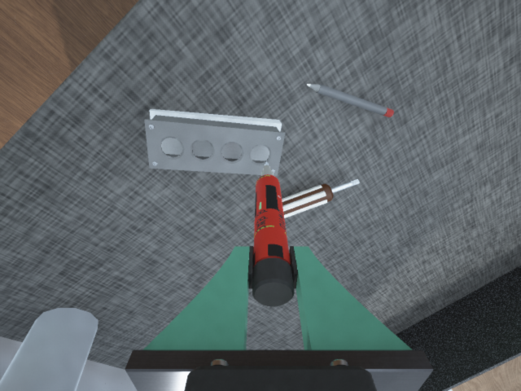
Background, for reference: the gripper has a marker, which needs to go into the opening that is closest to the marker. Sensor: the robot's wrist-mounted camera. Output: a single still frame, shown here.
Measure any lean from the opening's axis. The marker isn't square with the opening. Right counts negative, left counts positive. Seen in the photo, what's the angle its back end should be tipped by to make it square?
-6.9°

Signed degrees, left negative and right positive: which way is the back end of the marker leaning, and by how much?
-6.9°

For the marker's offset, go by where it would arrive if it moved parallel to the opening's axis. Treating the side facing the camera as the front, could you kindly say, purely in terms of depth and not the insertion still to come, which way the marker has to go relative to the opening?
Toward the back

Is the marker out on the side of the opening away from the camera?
No

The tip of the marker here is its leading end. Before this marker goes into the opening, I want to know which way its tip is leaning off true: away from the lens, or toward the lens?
Away from the lens

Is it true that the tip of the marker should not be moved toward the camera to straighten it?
No

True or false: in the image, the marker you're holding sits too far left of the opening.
False
